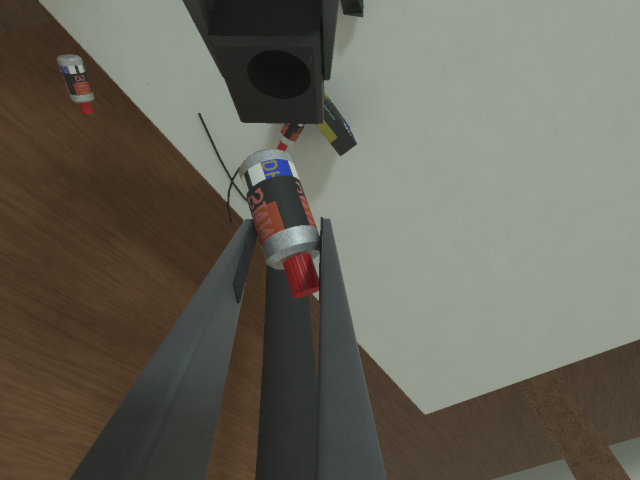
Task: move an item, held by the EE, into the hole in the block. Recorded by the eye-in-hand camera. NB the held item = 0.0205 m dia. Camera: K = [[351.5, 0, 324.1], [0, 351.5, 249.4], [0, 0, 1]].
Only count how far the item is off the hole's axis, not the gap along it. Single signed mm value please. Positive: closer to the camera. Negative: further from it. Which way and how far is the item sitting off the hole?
-6

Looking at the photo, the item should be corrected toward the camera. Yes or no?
Yes

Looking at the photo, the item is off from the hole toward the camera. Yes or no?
No

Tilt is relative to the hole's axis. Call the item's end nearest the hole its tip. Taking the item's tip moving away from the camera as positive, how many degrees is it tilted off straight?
5°

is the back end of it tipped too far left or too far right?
right

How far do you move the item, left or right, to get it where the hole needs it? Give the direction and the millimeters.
3 mm right
